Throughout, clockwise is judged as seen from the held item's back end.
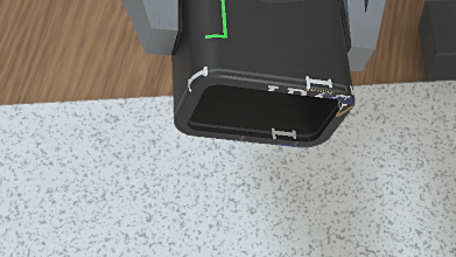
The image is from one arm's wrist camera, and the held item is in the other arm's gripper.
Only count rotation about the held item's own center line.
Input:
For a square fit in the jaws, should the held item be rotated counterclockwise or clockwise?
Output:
clockwise
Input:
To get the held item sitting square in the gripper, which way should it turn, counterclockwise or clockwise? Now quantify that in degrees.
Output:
clockwise, 4°
